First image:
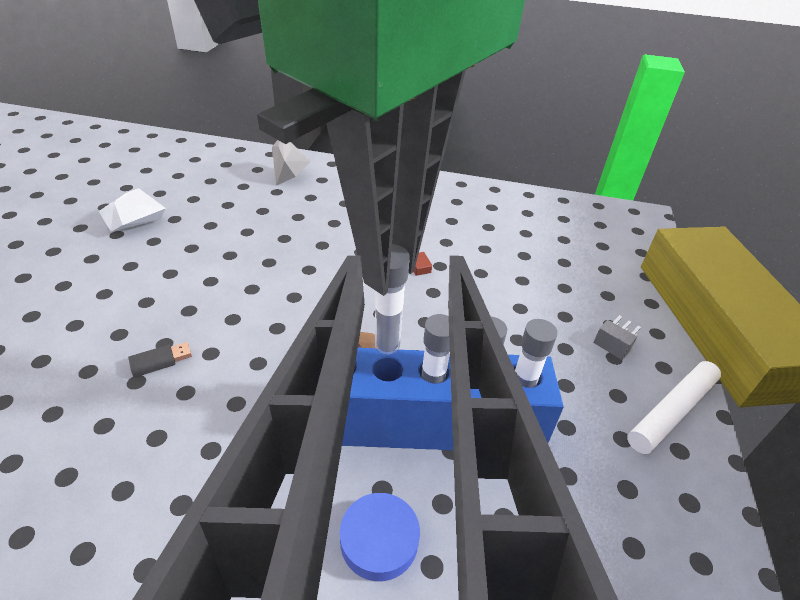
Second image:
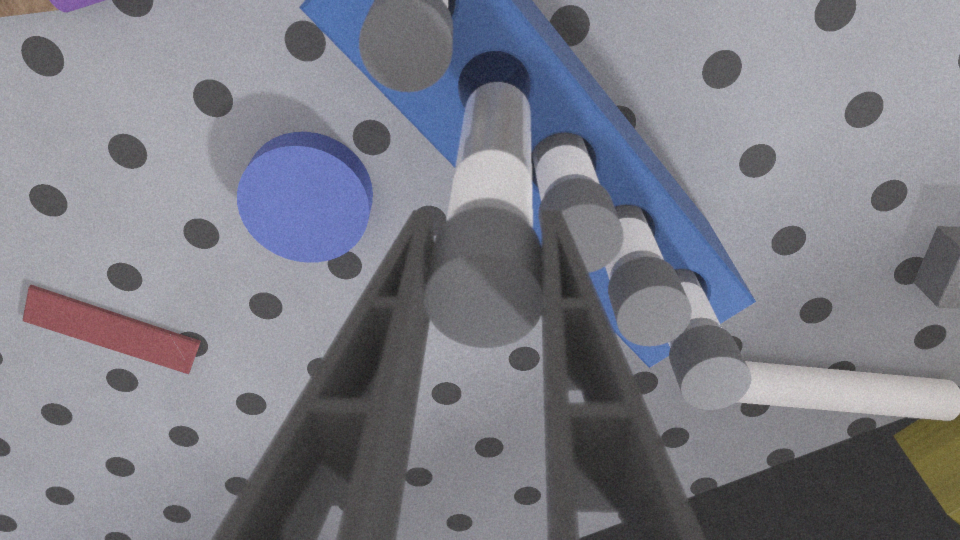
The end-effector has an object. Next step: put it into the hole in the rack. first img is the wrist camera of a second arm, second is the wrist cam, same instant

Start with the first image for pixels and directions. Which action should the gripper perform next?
Tilt the object's rear end 5° away from the viewer, pivoting on its leading end. Then push it straight in.
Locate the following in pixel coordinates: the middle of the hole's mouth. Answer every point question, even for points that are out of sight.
(387, 368)
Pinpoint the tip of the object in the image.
(387, 345)
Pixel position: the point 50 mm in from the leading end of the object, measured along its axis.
(390, 286)
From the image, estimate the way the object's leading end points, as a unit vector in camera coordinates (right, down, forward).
[-0.04, 0.67, 0.74]
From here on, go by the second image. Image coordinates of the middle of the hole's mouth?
(494, 88)
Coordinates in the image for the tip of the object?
(497, 111)
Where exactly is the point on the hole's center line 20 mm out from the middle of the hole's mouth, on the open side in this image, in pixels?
(497, 116)
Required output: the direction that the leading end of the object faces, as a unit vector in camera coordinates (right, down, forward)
[0.05, -0.58, 0.81]
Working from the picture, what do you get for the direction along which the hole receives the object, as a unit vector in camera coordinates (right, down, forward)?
[-0.02, -0.54, 0.84]
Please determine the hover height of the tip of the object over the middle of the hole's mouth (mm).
20.2 mm
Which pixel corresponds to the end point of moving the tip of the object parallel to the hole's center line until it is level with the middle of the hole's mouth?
(494, 83)
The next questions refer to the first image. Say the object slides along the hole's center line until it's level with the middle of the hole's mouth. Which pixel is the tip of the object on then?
(386, 367)
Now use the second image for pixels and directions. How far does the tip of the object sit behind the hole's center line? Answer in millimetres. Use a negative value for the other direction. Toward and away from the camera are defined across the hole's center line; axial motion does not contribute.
-1.3
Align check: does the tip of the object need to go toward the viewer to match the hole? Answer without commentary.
No
